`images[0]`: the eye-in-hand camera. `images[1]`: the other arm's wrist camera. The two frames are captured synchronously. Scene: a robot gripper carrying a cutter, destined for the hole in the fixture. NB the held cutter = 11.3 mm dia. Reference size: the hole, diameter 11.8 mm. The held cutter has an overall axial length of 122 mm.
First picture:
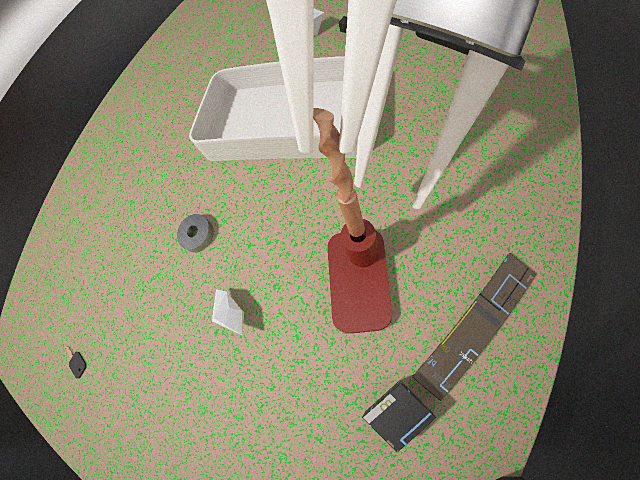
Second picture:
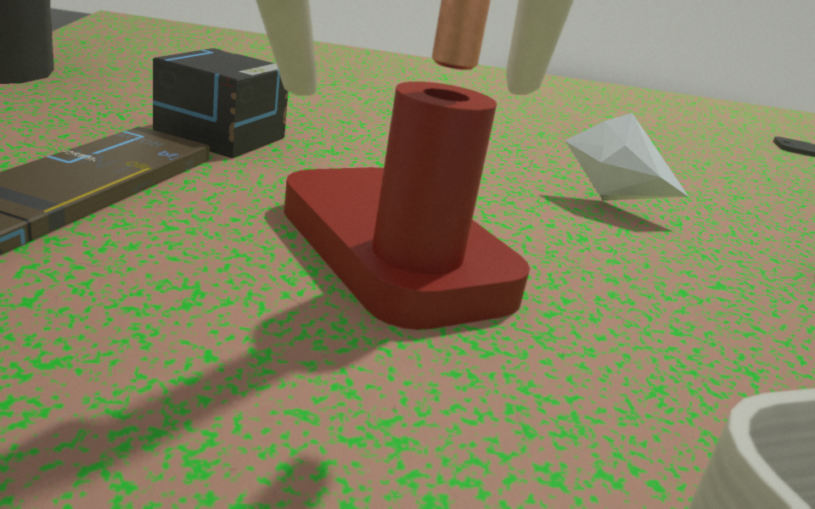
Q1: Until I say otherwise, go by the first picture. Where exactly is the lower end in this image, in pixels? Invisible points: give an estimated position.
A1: (356, 229)
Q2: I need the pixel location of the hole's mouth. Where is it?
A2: (358, 234)
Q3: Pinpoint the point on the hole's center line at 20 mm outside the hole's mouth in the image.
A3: (354, 224)
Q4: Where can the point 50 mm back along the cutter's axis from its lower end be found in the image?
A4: (347, 197)
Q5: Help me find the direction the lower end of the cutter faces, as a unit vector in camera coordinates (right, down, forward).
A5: [0.20, 0.36, 0.91]
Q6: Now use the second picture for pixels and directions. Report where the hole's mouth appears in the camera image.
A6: (446, 94)
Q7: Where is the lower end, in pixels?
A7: (453, 65)
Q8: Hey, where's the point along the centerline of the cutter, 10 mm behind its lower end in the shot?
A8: (461, 22)
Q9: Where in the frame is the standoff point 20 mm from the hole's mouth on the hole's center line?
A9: (461, 10)
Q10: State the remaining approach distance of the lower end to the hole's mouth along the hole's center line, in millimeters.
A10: 7.5 mm
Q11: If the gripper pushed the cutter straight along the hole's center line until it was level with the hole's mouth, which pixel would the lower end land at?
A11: (448, 95)
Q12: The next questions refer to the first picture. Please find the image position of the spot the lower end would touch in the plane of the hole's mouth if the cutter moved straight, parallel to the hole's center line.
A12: (357, 233)
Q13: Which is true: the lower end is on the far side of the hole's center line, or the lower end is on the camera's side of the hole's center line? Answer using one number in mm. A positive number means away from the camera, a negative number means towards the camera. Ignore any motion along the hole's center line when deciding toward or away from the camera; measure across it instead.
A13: 0.9
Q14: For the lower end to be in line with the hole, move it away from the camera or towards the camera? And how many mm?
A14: Towards, 0.9 mm
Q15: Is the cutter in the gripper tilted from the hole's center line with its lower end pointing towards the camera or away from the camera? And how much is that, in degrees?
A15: 0°
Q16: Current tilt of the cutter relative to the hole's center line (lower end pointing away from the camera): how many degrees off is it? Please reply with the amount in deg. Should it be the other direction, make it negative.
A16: 0
